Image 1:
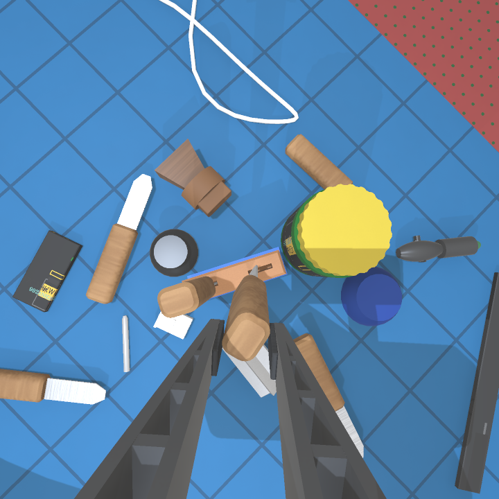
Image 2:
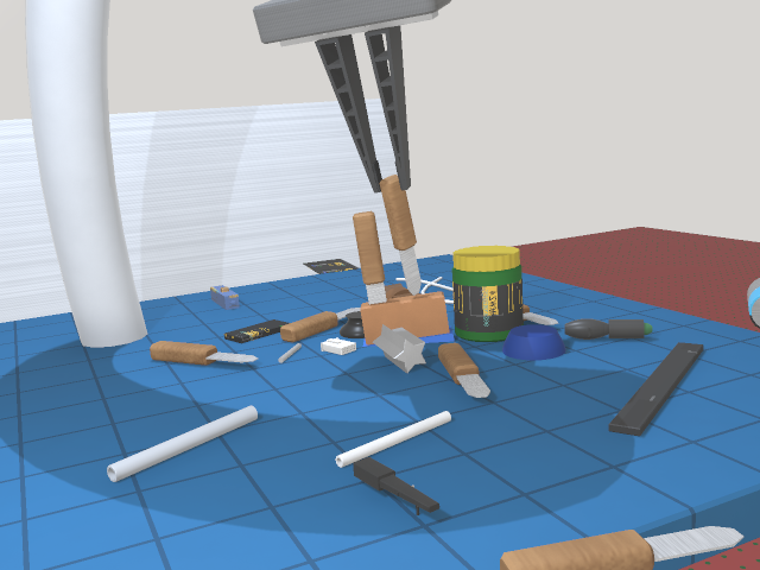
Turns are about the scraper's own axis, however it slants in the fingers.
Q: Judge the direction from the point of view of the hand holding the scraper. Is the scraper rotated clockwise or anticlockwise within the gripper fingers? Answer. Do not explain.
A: clockwise
